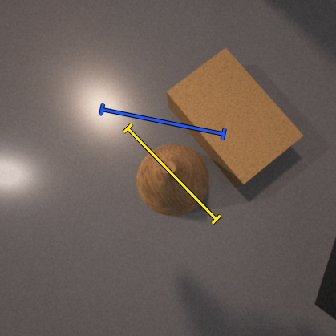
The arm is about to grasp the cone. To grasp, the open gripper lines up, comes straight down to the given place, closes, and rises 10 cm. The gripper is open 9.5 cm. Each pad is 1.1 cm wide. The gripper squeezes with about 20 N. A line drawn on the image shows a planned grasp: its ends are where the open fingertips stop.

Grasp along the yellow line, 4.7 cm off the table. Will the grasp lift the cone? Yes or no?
Yes
